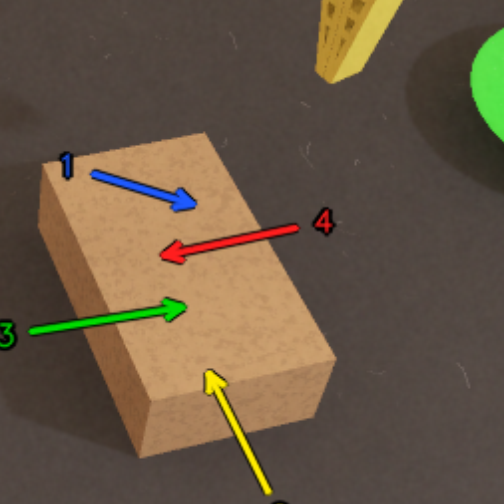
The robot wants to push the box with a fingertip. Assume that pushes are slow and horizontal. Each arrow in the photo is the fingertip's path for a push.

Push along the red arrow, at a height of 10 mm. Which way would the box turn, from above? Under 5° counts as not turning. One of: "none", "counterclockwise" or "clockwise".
counterclockwise
